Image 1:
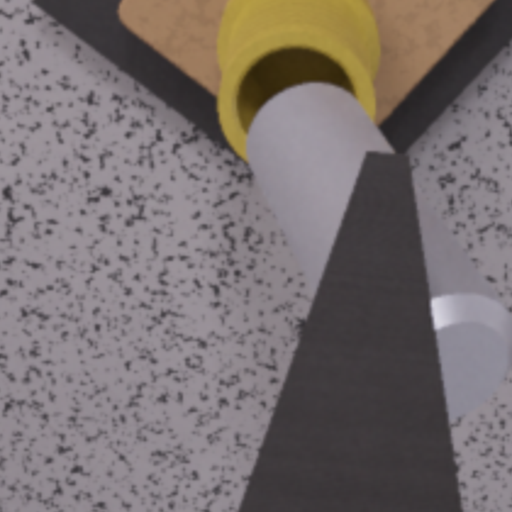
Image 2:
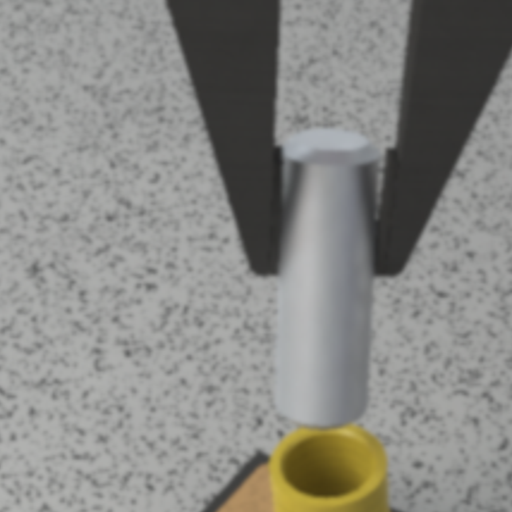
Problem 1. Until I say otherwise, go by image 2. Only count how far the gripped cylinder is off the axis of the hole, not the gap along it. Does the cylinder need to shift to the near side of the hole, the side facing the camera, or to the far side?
near
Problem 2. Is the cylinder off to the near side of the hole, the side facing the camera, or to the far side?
far
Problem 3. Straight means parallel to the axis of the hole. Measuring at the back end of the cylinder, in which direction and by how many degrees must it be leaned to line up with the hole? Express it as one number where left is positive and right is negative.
+6°
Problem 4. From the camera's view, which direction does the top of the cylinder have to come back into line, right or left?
Left
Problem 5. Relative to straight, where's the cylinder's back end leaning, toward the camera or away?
It's leaning away from the camera.
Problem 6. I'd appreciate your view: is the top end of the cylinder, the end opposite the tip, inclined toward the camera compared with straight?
No
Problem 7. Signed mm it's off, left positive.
0.6 mm
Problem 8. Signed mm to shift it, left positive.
-0.6 mm
